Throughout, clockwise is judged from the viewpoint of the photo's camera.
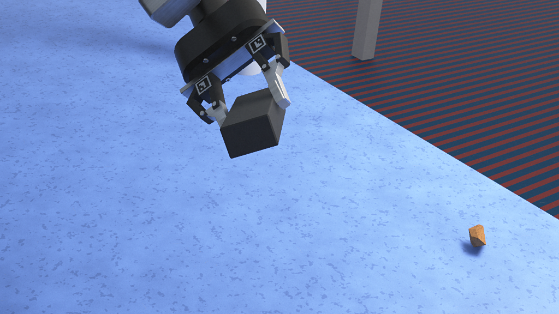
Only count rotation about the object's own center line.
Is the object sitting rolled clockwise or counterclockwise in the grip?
clockwise
